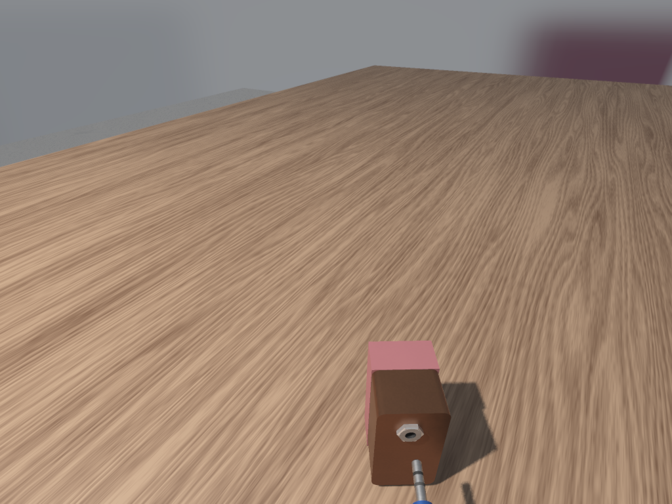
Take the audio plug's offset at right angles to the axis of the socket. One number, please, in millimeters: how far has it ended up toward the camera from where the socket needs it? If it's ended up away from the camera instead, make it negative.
+1 mm
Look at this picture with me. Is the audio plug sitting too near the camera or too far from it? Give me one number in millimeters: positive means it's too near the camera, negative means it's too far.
+1 mm
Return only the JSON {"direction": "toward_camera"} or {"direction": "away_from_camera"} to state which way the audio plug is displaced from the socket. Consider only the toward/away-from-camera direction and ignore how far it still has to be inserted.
{"direction": "toward_camera"}
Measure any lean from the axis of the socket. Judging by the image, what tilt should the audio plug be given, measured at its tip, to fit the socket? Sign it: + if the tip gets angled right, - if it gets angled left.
-3°
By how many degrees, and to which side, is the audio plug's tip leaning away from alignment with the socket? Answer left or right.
3 degrees, right
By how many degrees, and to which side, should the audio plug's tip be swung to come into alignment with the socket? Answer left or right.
3 degrees, left
